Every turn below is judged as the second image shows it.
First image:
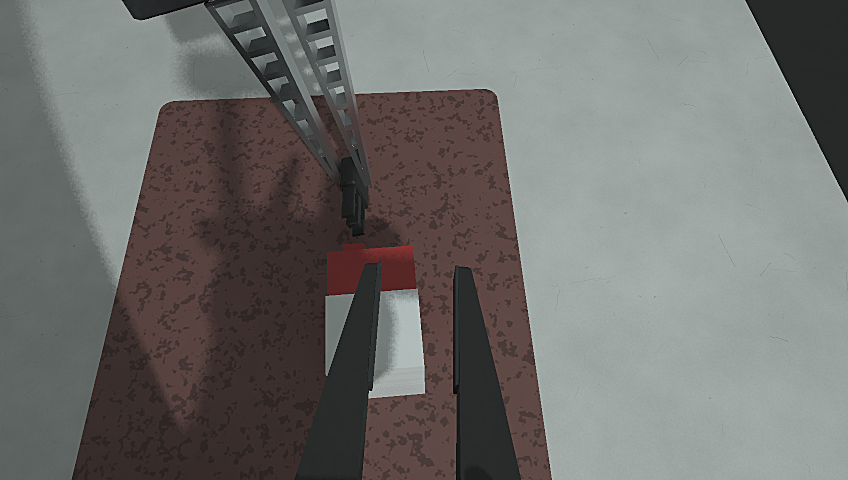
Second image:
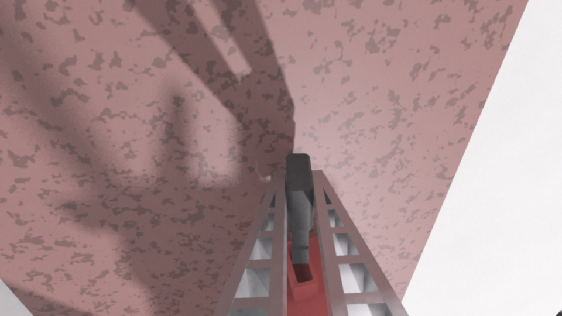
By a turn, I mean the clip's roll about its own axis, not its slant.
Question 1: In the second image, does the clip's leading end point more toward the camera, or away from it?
away
